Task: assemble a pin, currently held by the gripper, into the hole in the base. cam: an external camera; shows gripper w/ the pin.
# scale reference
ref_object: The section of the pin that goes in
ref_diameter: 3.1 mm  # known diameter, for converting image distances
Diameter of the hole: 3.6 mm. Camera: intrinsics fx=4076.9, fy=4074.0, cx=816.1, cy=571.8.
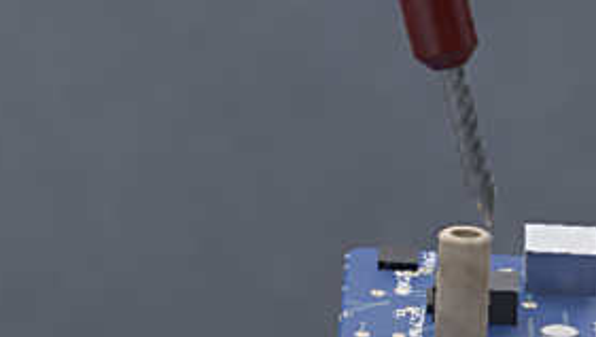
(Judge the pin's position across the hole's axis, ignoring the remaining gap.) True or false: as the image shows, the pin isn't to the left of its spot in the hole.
True
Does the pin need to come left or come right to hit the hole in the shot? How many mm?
Left, 2.9 mm
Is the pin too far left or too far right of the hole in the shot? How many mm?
Right, 2.9 mm
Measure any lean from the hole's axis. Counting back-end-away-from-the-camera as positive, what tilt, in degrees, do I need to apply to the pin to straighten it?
-10 degrees
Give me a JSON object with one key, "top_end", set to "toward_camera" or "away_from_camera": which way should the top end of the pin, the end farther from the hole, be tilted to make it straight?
{"top_end": "toward_camera"}
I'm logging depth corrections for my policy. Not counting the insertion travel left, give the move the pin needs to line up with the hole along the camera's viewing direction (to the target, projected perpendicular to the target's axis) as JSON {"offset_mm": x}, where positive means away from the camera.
{"offset_mm": -1.8}
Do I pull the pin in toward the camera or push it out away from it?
Pull it in toward the camera, 1.8 mm.
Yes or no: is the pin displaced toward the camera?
No
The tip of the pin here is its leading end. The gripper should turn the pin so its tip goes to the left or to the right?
So the tip goes to the left.
